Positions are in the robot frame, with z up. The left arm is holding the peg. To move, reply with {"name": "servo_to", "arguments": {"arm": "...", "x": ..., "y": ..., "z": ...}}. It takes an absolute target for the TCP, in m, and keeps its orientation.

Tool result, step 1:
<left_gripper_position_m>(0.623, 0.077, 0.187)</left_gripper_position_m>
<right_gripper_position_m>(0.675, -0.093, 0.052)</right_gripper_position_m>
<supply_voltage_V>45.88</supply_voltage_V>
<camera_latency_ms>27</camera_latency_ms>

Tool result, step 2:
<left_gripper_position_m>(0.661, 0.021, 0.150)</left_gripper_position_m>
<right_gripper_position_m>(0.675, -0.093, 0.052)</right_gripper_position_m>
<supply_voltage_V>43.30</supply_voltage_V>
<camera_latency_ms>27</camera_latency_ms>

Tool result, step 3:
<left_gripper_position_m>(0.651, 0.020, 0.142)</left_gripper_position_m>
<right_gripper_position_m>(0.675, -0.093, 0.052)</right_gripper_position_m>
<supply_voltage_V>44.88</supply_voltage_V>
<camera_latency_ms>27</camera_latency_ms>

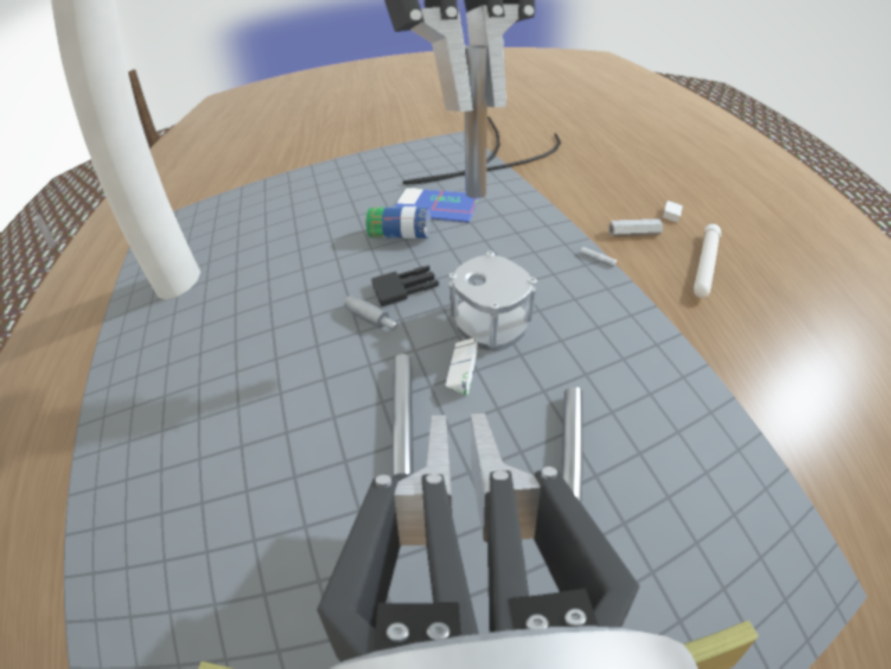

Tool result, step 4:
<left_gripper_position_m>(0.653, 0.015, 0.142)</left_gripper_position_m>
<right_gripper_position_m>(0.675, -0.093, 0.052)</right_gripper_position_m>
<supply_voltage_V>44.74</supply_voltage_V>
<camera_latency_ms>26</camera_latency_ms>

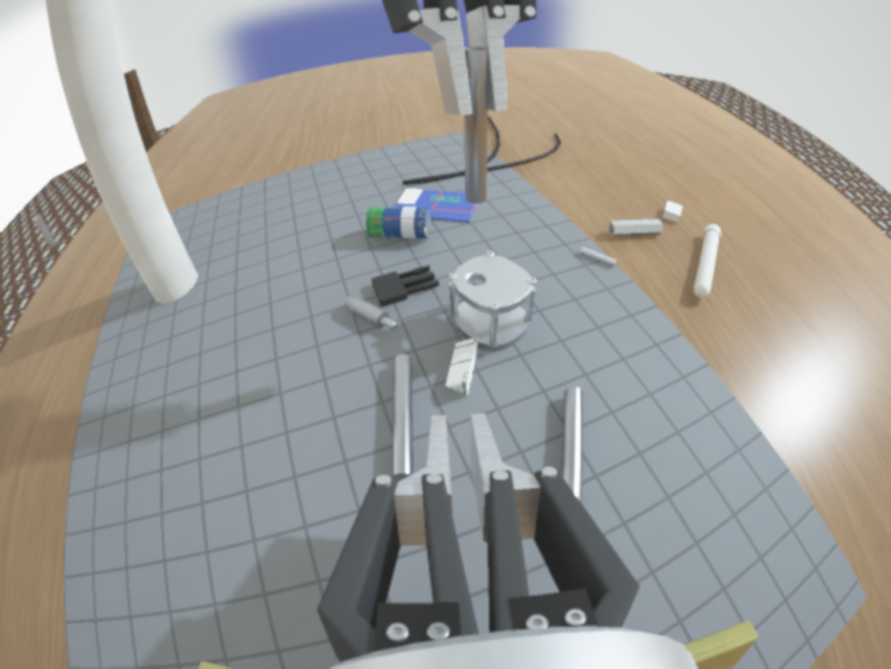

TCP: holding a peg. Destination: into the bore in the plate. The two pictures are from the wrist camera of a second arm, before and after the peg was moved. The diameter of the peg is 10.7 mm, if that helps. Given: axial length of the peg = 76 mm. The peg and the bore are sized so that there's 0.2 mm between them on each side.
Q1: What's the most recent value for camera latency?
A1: 26 ms
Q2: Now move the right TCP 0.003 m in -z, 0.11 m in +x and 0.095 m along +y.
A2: {"name": "servo_to", "arguments": {"arm": "right", "x": 0.785, "y": 0.002, "z": 0.049}}
